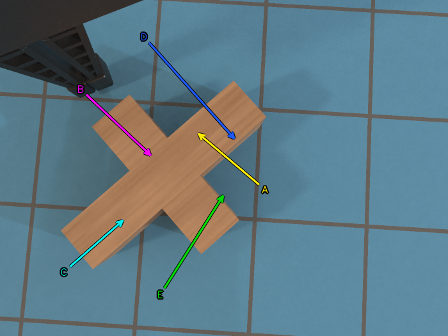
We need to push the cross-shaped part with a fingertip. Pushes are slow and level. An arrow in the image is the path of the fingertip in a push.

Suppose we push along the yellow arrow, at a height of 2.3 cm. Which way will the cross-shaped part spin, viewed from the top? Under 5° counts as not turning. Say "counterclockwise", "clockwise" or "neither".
counterclockwise
